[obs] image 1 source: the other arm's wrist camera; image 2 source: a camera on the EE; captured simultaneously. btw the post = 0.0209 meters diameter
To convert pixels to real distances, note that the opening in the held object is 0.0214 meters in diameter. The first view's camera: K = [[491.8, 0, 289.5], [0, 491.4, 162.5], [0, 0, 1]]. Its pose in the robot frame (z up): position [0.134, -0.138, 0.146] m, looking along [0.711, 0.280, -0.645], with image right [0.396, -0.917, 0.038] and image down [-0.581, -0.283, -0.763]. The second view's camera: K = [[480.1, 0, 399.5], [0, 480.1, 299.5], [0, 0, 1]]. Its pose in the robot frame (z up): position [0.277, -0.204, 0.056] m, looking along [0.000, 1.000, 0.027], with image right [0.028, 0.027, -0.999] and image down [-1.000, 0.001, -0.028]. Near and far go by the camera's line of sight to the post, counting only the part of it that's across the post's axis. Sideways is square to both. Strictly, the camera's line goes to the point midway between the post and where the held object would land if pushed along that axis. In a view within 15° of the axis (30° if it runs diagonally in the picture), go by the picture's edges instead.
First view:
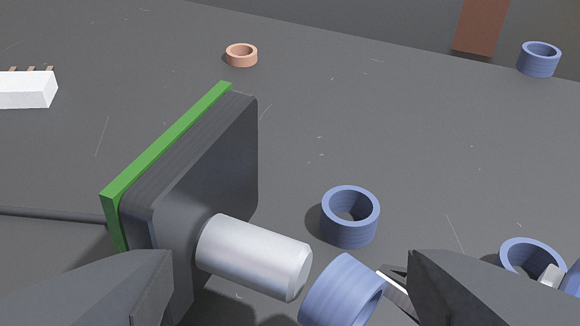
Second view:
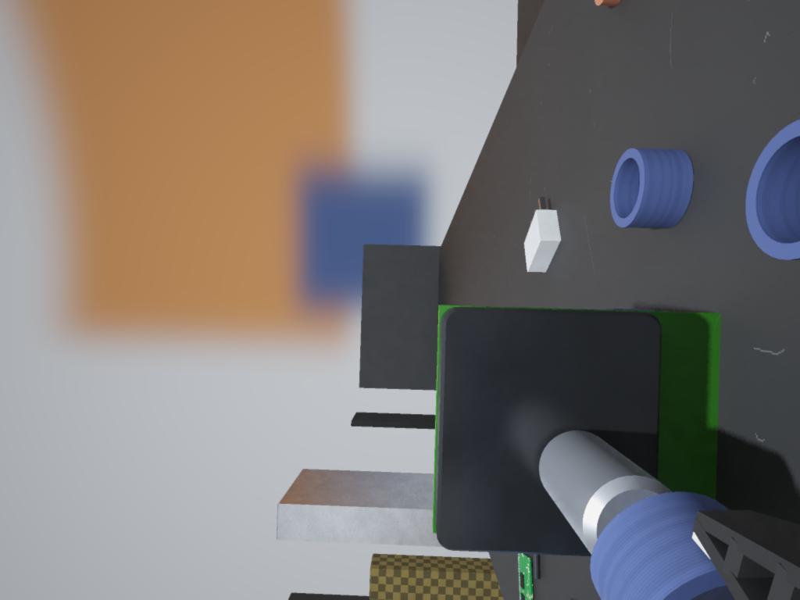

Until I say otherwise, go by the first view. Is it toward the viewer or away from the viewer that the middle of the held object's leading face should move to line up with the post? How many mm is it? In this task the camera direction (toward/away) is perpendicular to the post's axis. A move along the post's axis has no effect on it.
0.5 mm toward
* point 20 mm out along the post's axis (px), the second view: (698, 592)
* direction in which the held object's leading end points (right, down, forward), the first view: [-0.77, -0.50, 0.41]
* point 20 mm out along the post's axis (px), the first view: (360, 296)
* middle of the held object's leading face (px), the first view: (323, 287)
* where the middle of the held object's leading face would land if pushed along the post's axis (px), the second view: (644, 535)
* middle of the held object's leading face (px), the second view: (664, 555)
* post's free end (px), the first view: (303, 275)
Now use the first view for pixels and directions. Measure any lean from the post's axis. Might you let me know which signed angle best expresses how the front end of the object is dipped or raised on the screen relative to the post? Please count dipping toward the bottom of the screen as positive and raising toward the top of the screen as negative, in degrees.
-16°
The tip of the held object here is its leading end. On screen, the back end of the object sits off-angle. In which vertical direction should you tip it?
Up
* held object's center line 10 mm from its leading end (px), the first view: (347, 305)
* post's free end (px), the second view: (639, 531)
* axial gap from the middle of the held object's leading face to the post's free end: 7.4 mm
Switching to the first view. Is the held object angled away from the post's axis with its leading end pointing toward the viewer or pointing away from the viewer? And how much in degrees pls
5° away
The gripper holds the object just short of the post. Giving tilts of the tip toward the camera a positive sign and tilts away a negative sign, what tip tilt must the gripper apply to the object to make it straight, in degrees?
+5°
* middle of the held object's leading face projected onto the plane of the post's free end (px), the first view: (302, 279)
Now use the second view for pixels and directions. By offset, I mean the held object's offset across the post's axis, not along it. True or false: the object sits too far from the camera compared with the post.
True
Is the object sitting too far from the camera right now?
Yes
